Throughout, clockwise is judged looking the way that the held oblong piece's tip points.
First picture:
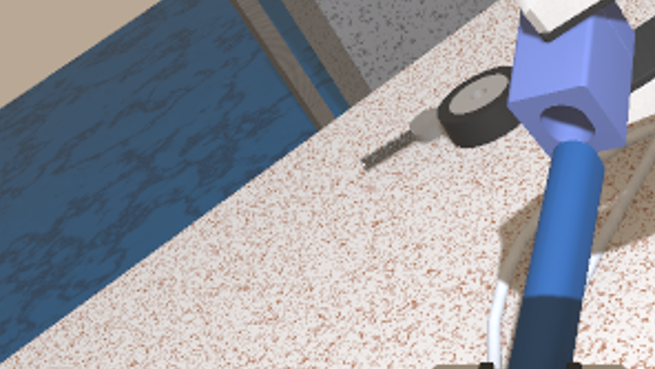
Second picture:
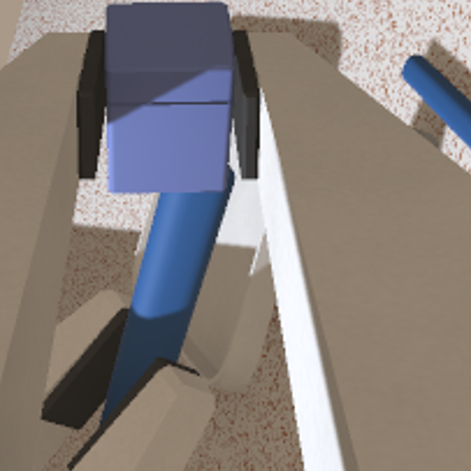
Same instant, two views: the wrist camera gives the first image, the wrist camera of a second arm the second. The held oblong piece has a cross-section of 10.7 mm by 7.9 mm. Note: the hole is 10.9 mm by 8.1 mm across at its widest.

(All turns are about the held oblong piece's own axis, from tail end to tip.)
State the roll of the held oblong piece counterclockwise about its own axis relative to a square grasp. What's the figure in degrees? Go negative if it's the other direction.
+26
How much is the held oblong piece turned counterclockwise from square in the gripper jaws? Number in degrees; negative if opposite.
+26
